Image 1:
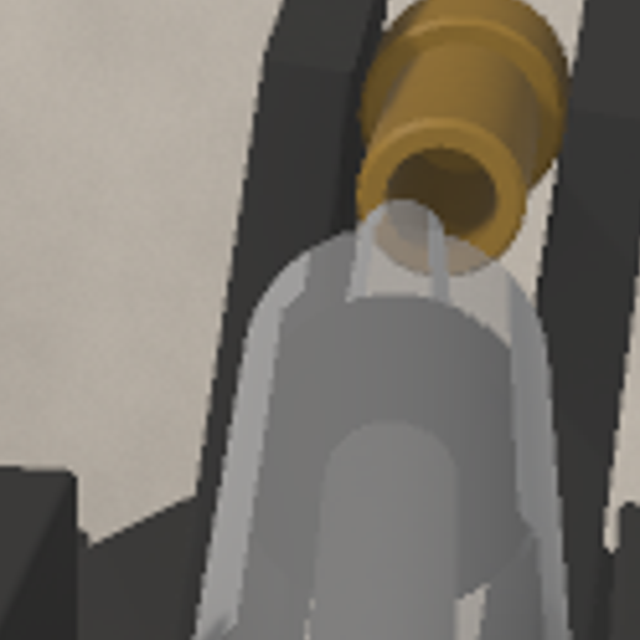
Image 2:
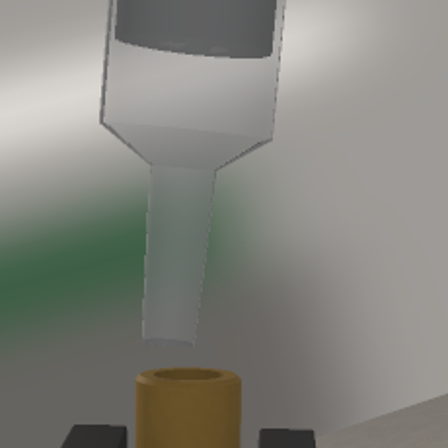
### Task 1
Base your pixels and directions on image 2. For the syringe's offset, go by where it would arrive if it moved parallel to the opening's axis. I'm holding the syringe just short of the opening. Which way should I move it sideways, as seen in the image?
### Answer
Right.

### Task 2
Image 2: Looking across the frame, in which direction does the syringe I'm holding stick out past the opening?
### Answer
To the left.

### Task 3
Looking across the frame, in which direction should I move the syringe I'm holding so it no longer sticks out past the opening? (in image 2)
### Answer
To the right.

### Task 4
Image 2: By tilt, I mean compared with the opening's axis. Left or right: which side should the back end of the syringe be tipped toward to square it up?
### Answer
Left

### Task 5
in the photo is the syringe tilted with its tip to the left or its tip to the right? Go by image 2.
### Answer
left

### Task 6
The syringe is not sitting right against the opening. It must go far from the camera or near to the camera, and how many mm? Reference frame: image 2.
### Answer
Far from the camera, by 1.3 mm.
